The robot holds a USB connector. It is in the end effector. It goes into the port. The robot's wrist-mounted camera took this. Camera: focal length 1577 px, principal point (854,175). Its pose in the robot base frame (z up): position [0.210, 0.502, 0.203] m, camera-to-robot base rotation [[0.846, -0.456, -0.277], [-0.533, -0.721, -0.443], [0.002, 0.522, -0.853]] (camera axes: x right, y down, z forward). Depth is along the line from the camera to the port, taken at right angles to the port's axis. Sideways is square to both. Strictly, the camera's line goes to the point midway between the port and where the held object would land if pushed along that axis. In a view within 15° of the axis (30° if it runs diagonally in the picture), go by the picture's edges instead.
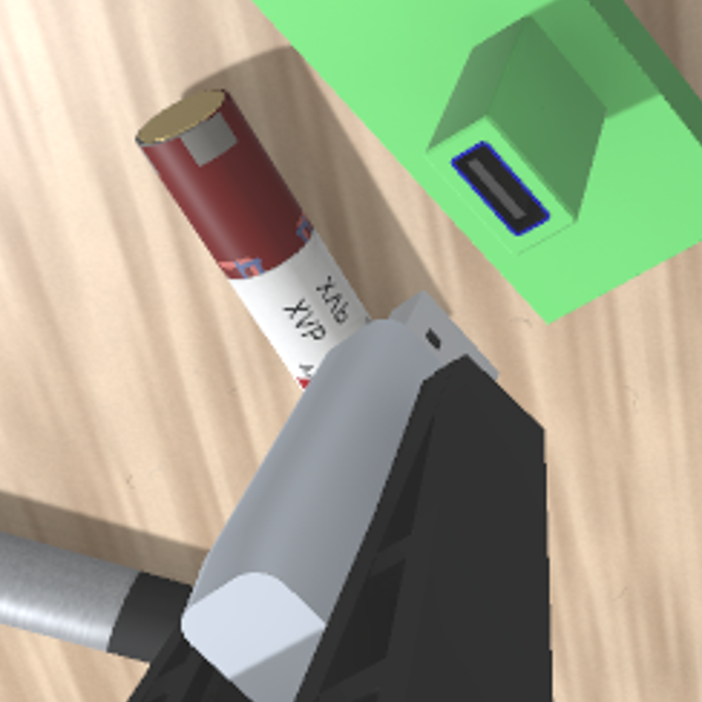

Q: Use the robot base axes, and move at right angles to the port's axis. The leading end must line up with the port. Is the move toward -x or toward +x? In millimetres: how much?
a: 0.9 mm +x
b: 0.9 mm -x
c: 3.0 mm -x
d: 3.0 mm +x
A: c
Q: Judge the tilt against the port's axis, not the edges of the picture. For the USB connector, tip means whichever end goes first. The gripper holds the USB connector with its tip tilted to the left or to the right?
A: The tip is tilted to the right.
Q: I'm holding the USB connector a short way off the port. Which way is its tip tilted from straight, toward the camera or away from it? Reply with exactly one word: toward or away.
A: away
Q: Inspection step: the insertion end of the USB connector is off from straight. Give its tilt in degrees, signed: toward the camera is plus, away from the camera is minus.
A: -8.0°
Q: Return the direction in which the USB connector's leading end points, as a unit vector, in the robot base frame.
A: [-0.09, -0.12, -0.99]
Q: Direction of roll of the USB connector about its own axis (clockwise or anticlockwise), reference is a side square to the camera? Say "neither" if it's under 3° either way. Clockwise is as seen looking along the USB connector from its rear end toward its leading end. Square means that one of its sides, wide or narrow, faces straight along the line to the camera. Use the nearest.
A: clockwise
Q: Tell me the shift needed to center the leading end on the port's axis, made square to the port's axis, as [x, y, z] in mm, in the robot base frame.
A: [-3.0, -2.2, 0.0]
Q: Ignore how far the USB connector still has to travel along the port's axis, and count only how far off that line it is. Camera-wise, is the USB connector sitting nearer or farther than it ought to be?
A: nearer
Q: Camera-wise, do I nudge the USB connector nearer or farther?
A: farther
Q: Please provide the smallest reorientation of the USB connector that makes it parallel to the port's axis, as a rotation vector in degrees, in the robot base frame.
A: [7, -5, 0]
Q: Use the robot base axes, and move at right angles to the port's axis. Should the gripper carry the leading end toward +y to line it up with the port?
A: no
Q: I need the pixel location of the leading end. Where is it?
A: (446,341)
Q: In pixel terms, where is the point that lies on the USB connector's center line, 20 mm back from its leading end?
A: (397,449)
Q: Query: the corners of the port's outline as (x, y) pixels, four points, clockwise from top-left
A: (453,162), (484,143), (548,216), (517,233)
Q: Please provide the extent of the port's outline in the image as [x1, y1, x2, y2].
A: [453, 143, 548, 233]
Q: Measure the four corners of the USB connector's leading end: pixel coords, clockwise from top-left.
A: (390,310), (424,287), (501,372), (467,394)
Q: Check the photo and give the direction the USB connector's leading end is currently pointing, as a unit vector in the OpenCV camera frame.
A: [-0.01, -0.39, 0.92]
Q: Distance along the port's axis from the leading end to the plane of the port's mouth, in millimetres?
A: 35.0 mm
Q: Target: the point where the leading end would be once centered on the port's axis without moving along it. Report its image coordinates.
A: (437,368)
